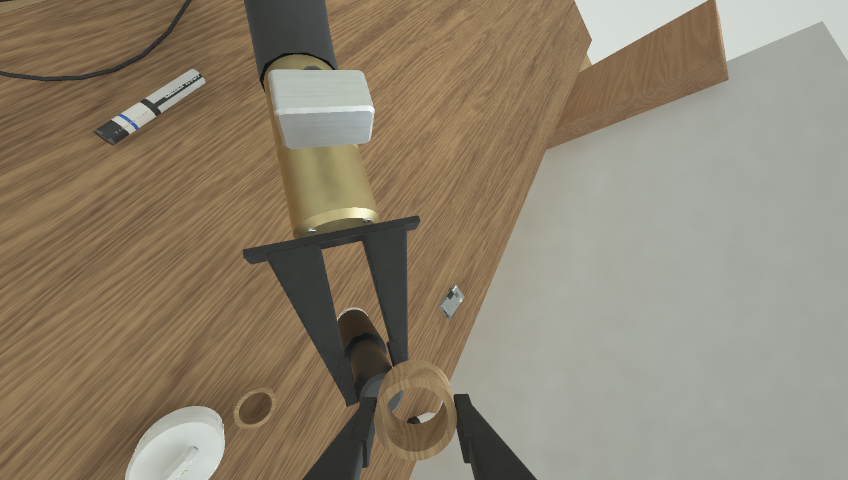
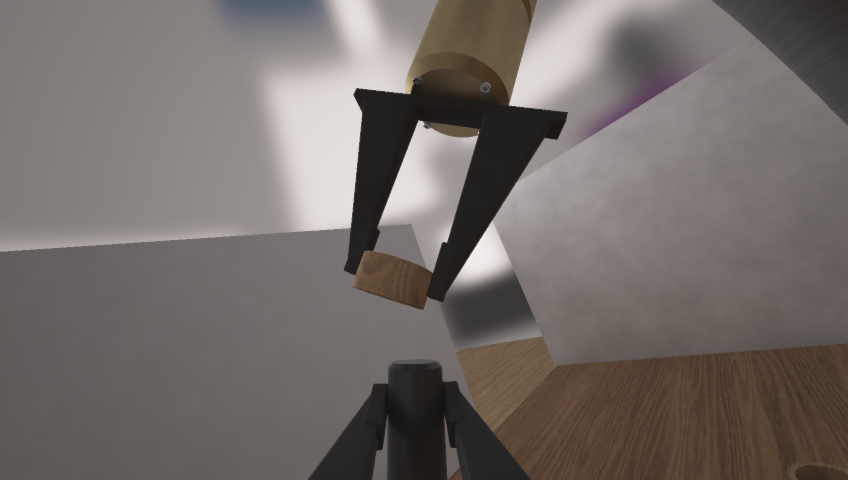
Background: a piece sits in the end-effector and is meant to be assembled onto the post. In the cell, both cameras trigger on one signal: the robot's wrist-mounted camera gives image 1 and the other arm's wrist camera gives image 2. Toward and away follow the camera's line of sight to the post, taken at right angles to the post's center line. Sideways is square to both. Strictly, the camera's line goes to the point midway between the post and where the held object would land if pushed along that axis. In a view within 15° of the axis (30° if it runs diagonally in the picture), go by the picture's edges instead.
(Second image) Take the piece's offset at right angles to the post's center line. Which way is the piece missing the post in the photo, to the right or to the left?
It's missing it to the left.
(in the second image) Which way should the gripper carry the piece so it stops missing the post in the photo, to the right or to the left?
It should carry it to the right.
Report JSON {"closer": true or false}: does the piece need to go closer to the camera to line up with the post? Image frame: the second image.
{"closer": false}
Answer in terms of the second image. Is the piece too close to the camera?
Yes.
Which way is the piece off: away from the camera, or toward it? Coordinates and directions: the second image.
toward
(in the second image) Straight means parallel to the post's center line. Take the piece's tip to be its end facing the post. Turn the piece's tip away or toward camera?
toward
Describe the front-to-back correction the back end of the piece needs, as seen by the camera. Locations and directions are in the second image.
Leaning away from the camera
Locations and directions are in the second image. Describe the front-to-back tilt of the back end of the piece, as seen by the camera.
Leaning toward the camera
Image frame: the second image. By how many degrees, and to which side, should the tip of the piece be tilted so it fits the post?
19° to the right
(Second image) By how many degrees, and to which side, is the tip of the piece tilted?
19° to the left
